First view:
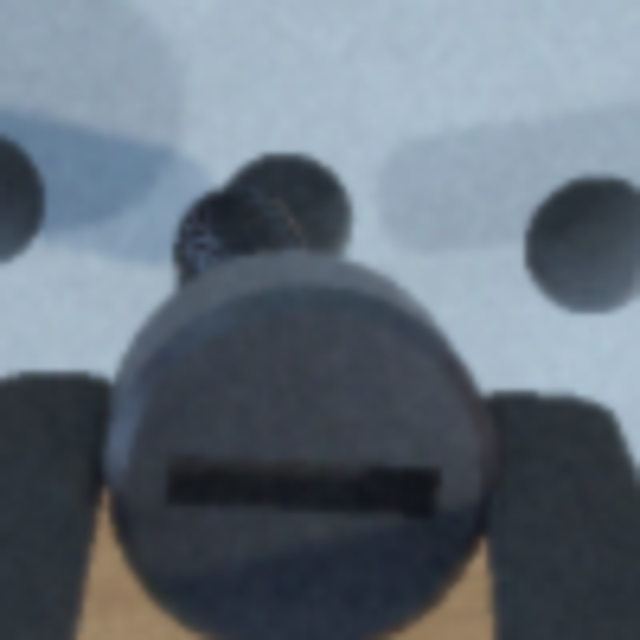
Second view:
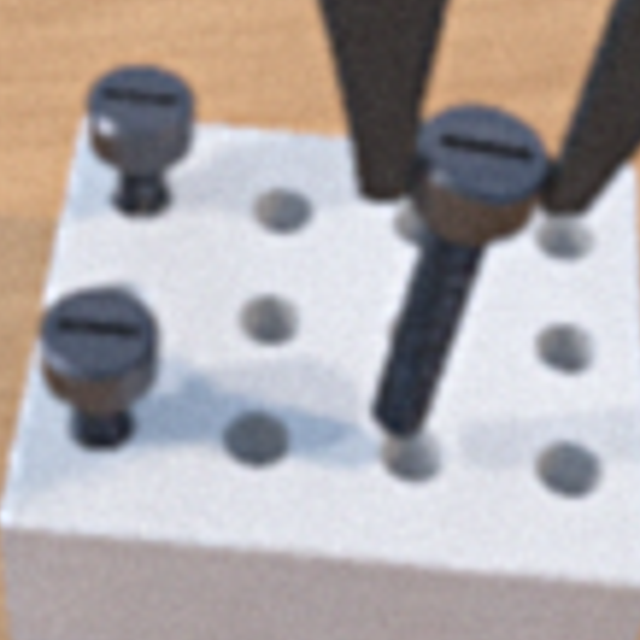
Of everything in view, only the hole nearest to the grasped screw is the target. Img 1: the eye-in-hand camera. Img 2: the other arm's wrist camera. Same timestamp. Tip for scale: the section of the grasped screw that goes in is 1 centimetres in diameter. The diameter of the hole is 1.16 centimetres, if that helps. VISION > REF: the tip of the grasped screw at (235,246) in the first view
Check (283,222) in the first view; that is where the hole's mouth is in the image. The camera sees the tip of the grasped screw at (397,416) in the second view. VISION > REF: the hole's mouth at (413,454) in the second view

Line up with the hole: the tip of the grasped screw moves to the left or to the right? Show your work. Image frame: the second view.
Tip at (397,416), hole at (413,454)
Gap along the axis ≈ 10.5 mm
Pushed straight in, it lands at (391,454)
Its miss has a component of 21.3 px to the left
Scale that way ≈ 6.12 px/mm
Offset = 21.3 / 6.12 = 3.5 mm
Final answer: right
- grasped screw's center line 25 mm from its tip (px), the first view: (255,317)
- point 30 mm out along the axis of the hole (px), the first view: (275,298)
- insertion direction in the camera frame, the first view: [0.06, -0.35, 0.94]
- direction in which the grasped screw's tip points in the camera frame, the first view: [-0.03, -0.35, 0.94]
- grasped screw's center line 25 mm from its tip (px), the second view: (430,317)
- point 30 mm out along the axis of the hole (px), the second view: (433,339)
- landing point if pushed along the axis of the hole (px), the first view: (241,223)
